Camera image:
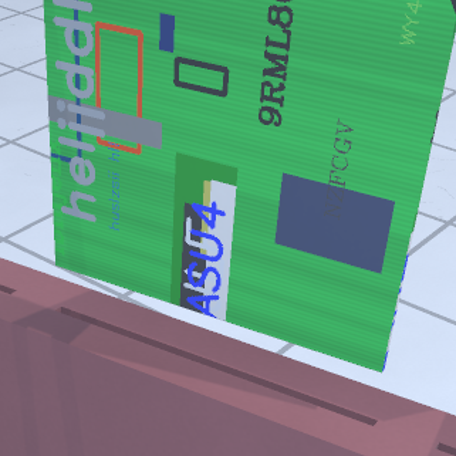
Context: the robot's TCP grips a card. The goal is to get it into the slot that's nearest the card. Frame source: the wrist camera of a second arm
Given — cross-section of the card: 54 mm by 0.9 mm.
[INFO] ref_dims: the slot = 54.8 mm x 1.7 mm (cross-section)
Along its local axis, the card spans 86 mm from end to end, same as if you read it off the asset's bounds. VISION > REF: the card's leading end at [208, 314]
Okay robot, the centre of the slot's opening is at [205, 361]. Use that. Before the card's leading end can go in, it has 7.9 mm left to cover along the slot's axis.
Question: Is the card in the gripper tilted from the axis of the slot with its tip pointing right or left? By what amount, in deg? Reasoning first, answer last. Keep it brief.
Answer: Tip at [208, 314]
30 mm back along its center line: [222, 100]
If it were straight, that would be at [225, 100]
The difference has a component of 2.4 px left
At about 8.04 px/mm, that's 2.4 / 8.04 = 0.3 mm
Its tail end leans asin(0.3 / 30) = 1° that way, so its tip points right
Final answer: Right, 1°
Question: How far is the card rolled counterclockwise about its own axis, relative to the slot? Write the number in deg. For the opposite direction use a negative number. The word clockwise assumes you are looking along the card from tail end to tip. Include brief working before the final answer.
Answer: Across its tip, its midline runs from [64, 267] to [373, 369]
Matched to the slot, that would run from [64, 267] to [373, 369]
So it's rolled about 0°
Final answer: 0
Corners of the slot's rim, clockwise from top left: [58, 311], [64, 307], [373, 418], [369, 424]
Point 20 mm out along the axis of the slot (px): [215, 236]
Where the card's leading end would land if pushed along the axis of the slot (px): [204, 361]
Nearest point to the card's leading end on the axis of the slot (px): [209, 315]
